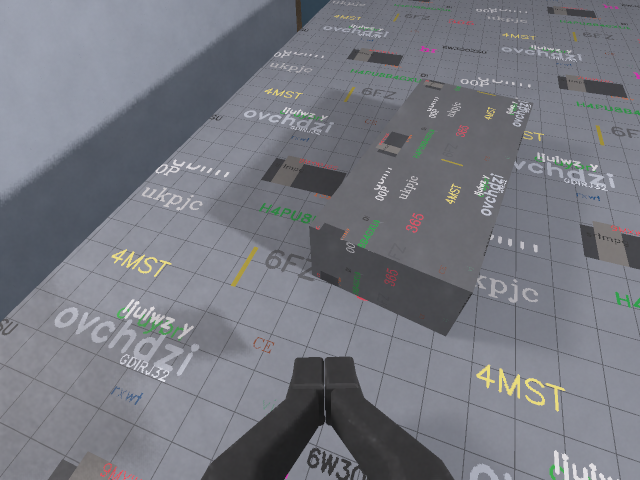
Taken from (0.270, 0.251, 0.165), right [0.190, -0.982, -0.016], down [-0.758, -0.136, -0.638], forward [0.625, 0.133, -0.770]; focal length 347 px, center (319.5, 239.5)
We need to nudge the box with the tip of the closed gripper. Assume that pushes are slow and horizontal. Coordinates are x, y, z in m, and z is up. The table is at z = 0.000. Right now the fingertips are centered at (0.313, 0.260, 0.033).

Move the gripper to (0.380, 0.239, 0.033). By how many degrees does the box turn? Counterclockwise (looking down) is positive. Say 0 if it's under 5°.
0
